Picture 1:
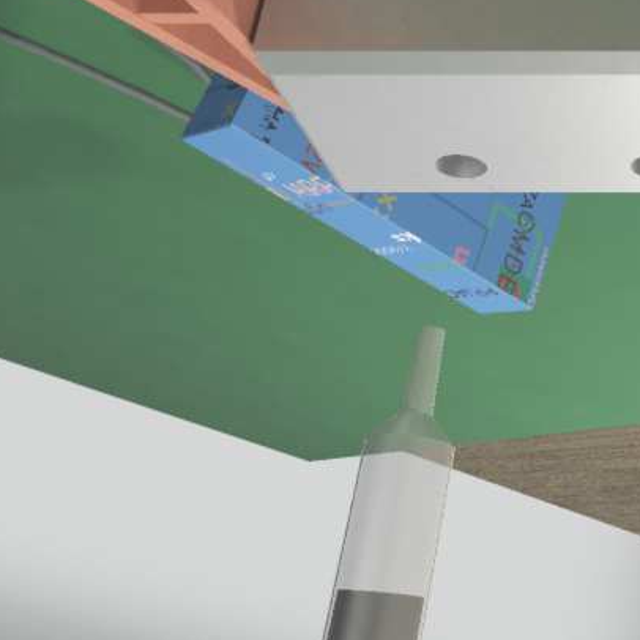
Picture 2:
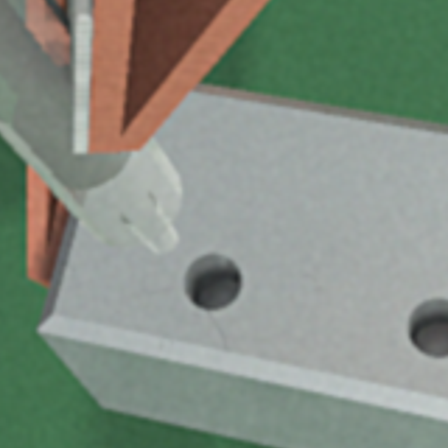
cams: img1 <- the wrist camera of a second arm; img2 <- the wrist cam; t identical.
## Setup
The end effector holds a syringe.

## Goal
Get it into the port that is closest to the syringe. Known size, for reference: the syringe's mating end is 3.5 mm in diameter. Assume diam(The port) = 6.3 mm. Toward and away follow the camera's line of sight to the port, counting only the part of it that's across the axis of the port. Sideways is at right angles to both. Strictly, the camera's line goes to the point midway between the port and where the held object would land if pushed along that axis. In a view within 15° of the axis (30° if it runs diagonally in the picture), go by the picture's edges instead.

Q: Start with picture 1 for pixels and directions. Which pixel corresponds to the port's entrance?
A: x=460, y=166
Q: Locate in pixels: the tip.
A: x=432, y=329
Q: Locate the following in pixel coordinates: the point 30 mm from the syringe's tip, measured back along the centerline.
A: x=375, y=626
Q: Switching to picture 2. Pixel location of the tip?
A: x=163, y=239
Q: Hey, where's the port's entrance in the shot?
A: x=212, y=282
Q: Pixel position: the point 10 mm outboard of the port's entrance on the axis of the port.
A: x=198, y=253
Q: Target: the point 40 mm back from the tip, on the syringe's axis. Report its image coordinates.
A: x=37, y=81
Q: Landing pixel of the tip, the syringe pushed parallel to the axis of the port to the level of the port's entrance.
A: x=194, y=298
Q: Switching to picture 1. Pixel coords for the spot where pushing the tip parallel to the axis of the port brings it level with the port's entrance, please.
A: x=452, y=174
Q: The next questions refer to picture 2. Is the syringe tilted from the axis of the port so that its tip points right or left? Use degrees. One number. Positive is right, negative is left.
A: 4.0
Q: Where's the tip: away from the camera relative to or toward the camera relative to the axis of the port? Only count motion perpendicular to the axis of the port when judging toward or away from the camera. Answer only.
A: toward
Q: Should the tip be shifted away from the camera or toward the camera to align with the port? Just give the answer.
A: away
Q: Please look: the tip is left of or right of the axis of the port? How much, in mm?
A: left, 2.5 mm
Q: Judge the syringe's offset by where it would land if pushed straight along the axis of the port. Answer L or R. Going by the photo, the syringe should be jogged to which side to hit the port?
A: R
